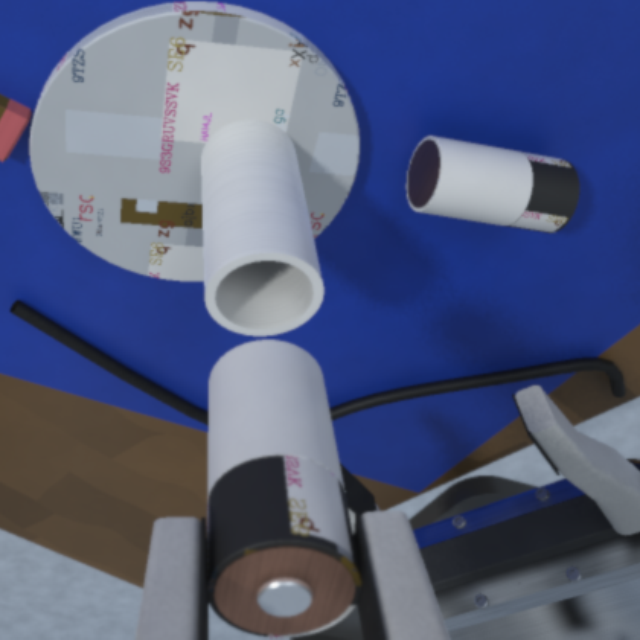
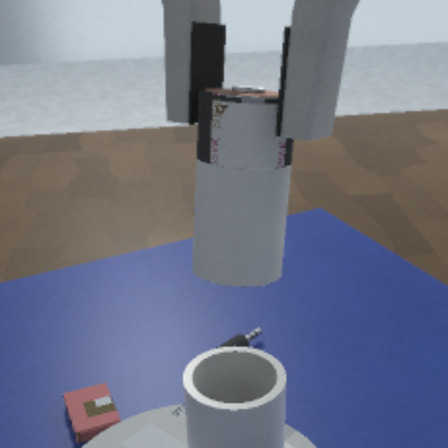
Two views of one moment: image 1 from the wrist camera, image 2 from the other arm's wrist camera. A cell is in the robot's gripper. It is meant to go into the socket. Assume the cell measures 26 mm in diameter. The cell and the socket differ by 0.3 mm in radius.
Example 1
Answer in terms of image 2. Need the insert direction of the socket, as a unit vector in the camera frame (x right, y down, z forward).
[0.02, 0.85, 0.53]
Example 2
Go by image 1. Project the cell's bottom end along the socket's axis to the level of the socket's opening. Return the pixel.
(255, 280)
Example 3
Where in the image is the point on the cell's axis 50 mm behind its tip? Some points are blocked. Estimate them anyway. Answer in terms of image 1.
(284, 593)
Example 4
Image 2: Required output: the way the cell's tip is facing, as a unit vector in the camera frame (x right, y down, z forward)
[-0.05, 0.92, 0.38]
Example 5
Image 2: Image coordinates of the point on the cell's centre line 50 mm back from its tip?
(248, 92)
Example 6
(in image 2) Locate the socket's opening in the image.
(234, 375)
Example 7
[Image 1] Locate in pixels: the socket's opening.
(264, 296)
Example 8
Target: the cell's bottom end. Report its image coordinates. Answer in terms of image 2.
(236, 272)
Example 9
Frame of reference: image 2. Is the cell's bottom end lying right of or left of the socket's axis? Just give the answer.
right
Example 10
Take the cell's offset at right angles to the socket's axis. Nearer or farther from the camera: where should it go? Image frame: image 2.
nearer
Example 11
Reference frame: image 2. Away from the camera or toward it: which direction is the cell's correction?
Toward the camera.
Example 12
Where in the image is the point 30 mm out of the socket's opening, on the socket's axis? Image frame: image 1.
(275, 388)
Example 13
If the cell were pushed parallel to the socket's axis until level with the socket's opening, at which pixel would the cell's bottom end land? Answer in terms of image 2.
(238, 363)
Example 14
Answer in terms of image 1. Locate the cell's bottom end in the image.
(265, 383)
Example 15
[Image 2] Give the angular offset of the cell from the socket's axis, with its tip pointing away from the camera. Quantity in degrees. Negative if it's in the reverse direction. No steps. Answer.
-10
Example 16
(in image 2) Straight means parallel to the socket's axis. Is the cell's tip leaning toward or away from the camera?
It's leaning toward the camera.
